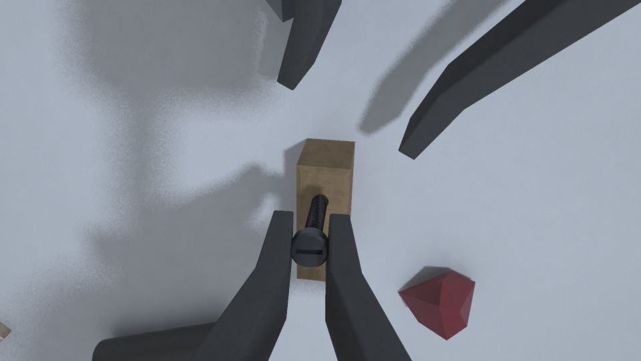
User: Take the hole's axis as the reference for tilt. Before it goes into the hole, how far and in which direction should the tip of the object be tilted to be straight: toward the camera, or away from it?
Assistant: 10° toward the camera
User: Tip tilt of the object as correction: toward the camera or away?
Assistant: As correction, the tip should be tilted 10° toward the camera.
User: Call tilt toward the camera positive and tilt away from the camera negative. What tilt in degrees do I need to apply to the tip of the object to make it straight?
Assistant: +10°
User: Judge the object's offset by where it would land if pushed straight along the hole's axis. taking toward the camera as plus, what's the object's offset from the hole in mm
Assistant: +3 mm
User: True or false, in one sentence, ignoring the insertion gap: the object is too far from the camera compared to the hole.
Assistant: False, it is not too far from the camera.
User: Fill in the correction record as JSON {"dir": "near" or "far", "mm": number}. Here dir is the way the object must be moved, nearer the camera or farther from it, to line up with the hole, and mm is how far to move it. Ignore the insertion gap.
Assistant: {"dir": "far", "mm": 3}
